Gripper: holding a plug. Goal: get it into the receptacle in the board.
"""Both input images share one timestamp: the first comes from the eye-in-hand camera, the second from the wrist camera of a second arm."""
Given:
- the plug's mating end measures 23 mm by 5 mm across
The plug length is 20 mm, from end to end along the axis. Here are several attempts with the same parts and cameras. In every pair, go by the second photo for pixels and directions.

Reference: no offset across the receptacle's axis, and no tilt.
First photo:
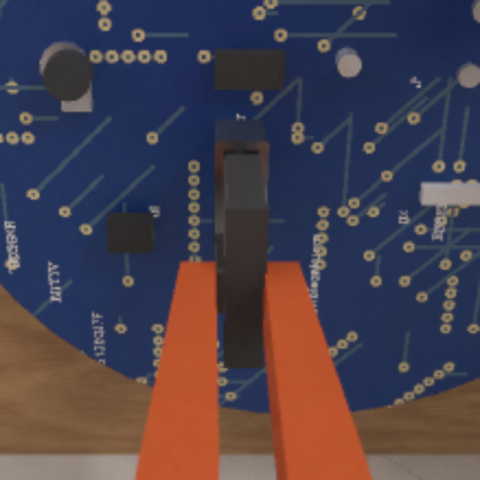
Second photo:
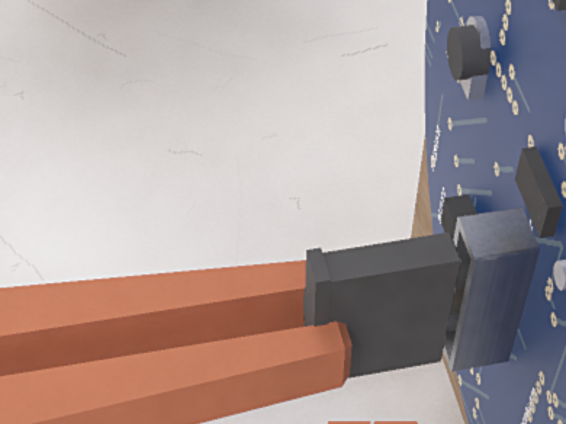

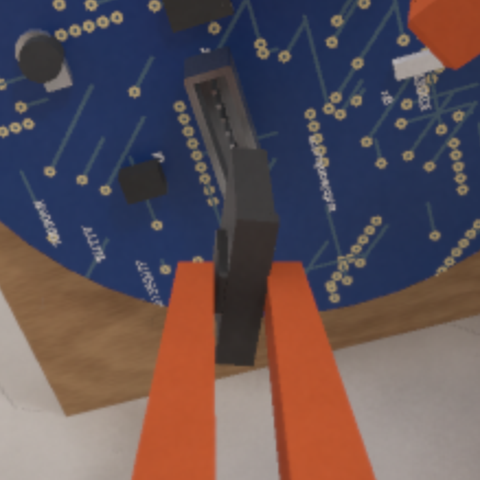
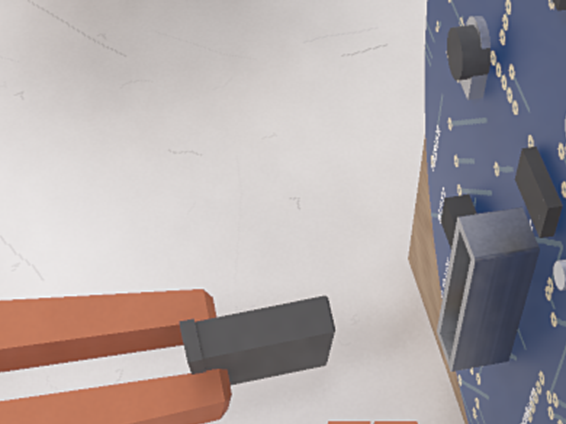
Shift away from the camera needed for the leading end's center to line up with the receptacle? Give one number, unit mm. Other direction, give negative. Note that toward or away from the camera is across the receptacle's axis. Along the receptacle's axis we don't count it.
-2.5

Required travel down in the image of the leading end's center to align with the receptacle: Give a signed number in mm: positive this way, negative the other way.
-1.7

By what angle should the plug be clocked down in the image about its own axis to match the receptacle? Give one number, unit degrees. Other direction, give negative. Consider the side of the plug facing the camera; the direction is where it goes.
-23

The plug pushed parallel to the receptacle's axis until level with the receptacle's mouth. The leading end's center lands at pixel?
[451, 311]

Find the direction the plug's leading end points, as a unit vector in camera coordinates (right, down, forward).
[0.98, -0.21, 0.08]

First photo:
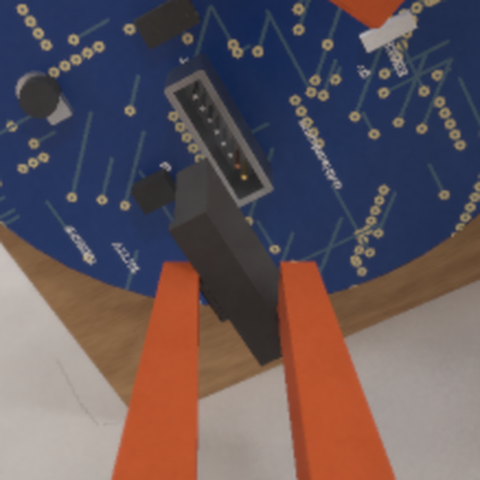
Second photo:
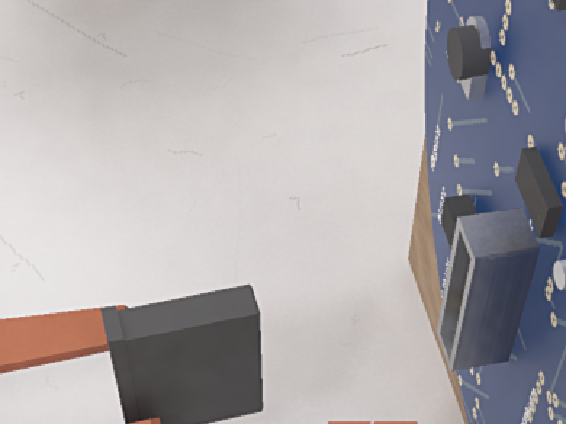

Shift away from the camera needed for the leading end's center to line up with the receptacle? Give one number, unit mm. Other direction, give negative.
-1.0

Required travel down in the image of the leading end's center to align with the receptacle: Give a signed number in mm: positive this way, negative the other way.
-2.5

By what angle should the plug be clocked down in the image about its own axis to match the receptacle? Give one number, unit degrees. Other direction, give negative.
1

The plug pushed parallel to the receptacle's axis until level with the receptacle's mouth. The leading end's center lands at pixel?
[455, 316]

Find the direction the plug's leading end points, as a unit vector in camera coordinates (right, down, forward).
[0.96, -0.22, 0.17]

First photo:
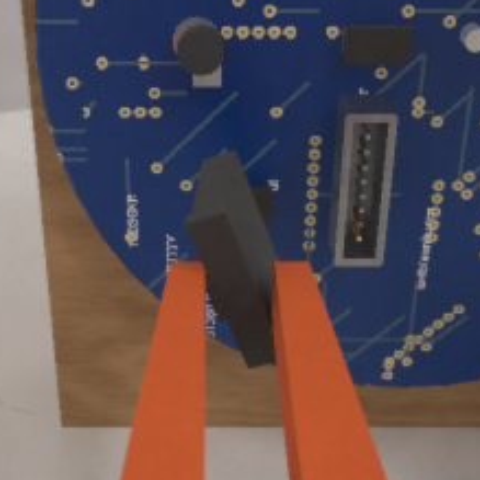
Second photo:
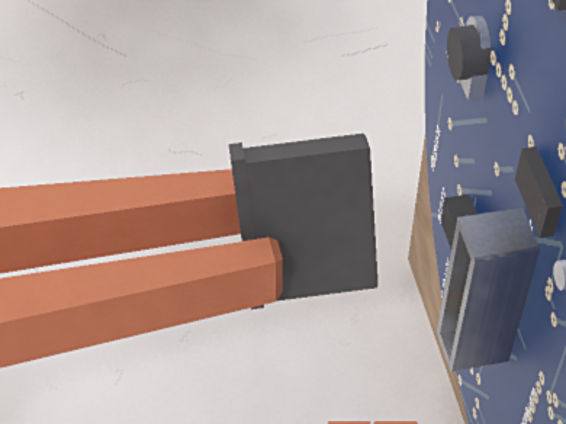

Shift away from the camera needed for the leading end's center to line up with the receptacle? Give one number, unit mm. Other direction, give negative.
-12.5

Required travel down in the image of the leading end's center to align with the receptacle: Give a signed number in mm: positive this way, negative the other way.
14.0

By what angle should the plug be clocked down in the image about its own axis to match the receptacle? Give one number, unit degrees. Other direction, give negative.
20

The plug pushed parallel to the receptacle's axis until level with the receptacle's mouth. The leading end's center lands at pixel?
[417, 205]

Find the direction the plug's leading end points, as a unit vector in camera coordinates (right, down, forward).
[0.99, -0.13, 0.05]
